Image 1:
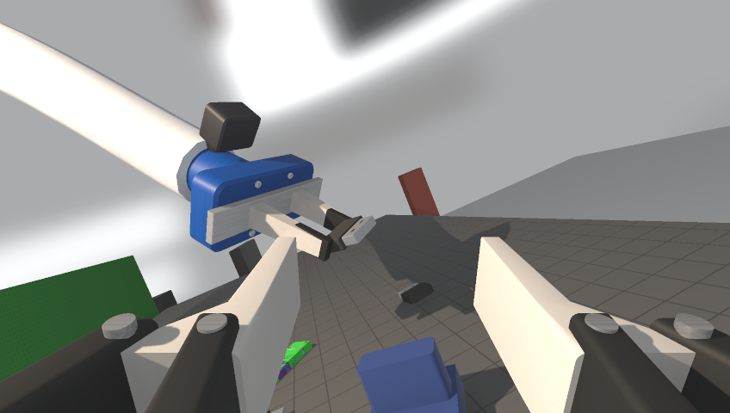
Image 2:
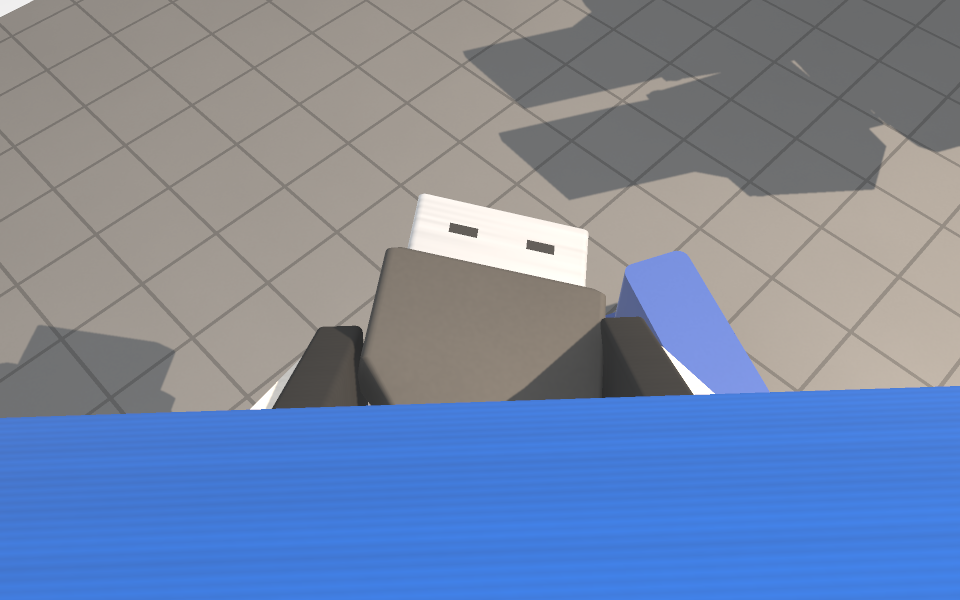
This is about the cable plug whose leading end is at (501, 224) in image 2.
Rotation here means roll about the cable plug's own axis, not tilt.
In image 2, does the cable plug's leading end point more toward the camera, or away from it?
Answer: Away
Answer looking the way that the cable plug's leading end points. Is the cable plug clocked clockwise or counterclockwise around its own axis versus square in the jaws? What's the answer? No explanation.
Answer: Clockwise
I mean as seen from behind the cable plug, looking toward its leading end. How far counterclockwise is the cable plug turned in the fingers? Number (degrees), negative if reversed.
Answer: -12
